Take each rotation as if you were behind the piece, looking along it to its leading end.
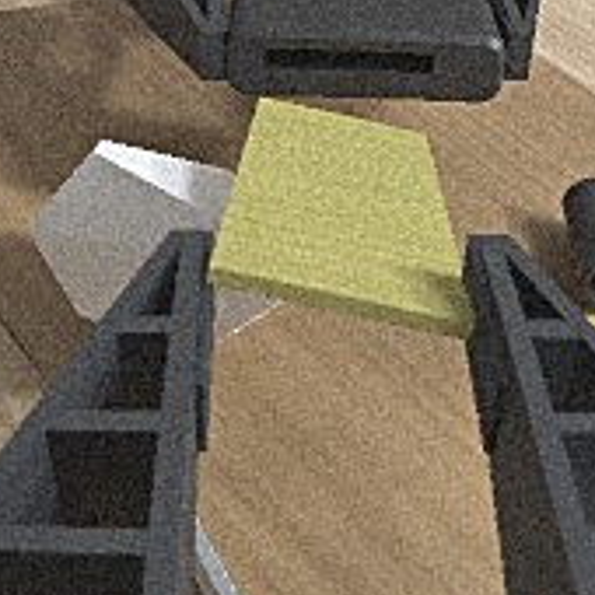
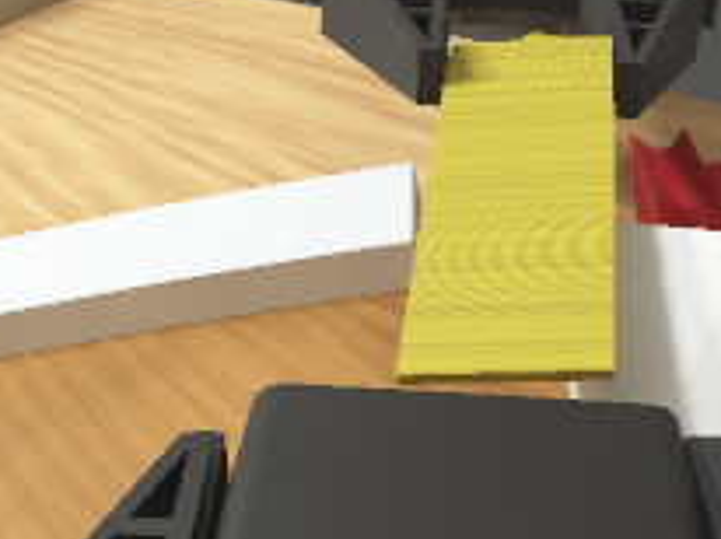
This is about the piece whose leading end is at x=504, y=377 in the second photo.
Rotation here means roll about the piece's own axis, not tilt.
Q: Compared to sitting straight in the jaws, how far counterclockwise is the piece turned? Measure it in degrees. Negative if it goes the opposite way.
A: -11

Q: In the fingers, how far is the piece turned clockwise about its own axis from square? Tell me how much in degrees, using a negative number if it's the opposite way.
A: 11
